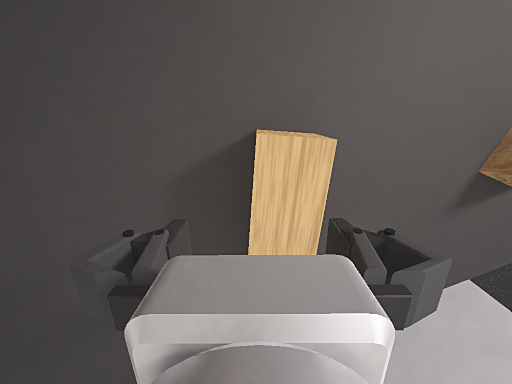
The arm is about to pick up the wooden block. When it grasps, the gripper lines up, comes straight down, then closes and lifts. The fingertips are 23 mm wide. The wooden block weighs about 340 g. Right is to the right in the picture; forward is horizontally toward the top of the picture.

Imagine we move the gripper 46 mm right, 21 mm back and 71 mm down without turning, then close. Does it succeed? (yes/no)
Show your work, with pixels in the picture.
Open fingertips: [264, 217] and [351, 216]
Their height above the table: 41 mm
Way in: a finger hits the wooden block at [263, 240].
Answer: no

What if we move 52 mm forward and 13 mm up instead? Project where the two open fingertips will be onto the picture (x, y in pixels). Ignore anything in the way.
[171, 149] and [347, 148]

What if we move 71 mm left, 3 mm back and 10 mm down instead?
[84, 232] and [209, 231]

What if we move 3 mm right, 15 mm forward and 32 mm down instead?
[205, 194] and [319, 193]

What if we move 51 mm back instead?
[197, 304] and [318, 304]

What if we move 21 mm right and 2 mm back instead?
[225, 240] and [361, 239]

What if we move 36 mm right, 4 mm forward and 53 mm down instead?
[253, 199] and [352, 198]

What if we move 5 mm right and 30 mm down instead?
[208, 215] and [320, 214]

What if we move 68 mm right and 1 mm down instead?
[306, 236] and [443, 235]
